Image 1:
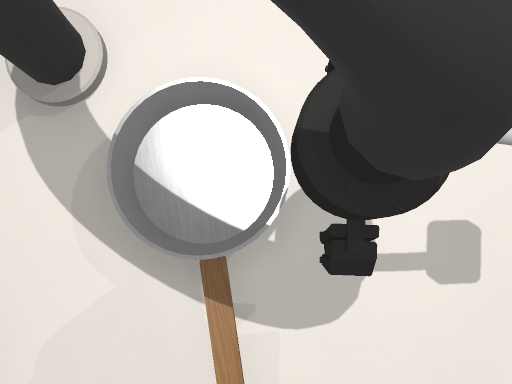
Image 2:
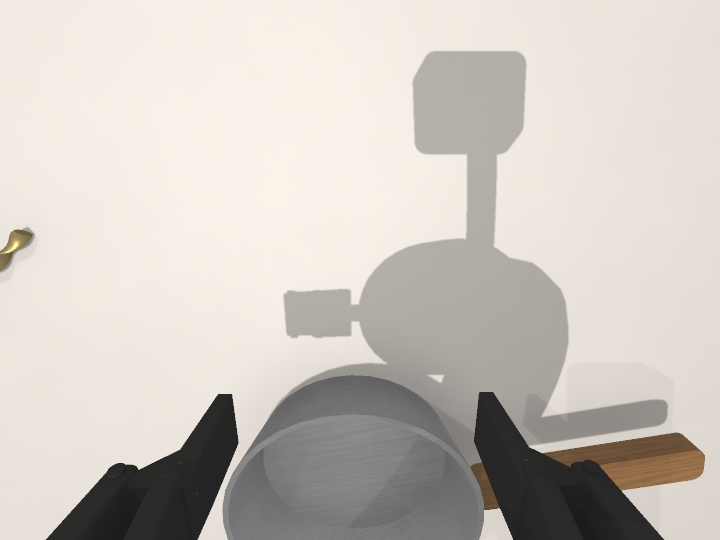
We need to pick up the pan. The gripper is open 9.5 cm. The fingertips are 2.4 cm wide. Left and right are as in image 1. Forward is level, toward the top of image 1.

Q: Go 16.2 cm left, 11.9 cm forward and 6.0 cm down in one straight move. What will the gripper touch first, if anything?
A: The pan
